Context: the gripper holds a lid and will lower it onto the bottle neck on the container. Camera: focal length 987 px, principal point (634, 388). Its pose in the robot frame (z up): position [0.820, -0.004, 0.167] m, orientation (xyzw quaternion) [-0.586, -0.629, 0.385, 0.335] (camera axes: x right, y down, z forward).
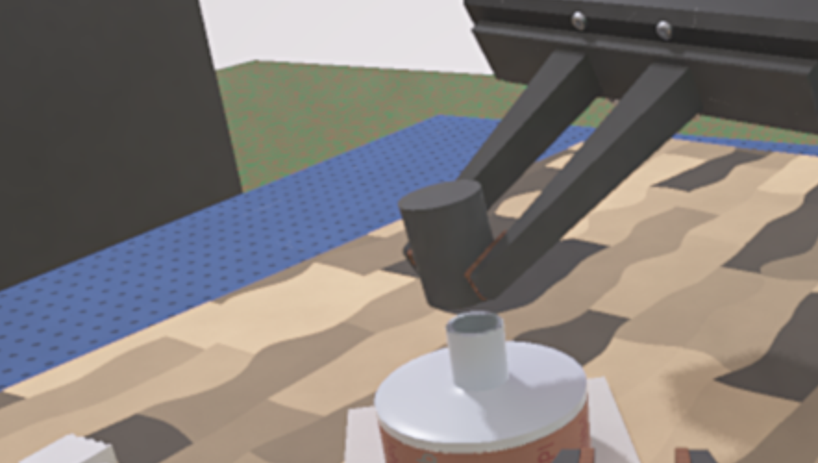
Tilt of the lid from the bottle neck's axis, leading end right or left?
right

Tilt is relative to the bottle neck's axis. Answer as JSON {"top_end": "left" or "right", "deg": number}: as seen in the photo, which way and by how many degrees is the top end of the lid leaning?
{"top_end": "left", "deg": 7.9}

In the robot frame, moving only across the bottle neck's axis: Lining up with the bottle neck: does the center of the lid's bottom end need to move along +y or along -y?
+y

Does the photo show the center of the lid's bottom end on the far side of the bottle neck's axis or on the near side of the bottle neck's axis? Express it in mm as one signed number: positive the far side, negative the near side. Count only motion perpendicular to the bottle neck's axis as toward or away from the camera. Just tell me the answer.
-1.1

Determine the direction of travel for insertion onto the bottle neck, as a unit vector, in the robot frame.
[0.00, 0.00, -1.00]

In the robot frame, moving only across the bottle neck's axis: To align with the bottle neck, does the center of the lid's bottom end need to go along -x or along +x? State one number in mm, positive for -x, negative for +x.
1.4

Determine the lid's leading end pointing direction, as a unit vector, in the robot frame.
[-0.02, 0.14, -0.99]

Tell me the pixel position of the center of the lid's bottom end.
(466, 293)

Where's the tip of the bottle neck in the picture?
(474, 323)

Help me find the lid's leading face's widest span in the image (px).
80 px

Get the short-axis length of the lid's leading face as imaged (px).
29 px

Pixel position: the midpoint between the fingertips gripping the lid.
(444, 276)

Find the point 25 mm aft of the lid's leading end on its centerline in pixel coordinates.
(442, 208)

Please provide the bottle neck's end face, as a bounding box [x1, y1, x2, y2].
[445, 311, 503, 335]

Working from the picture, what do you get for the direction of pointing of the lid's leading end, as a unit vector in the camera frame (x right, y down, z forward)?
[0.17, 0.86, 0.48]

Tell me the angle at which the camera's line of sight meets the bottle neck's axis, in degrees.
65.8 degrees

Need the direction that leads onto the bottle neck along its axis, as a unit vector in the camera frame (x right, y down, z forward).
[0.03, 0.88, 0.48]

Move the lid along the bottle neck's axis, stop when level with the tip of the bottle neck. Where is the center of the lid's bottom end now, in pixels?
(469, 325)
